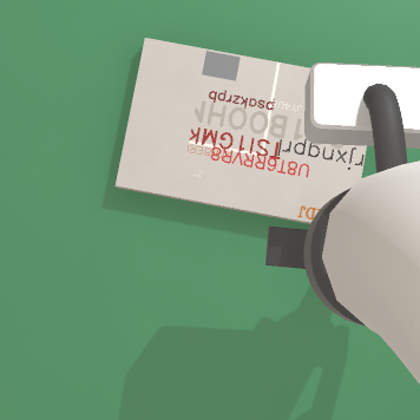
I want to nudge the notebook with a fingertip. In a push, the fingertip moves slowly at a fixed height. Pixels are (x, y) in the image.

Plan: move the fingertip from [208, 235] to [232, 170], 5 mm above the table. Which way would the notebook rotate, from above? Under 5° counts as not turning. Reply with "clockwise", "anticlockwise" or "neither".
neither
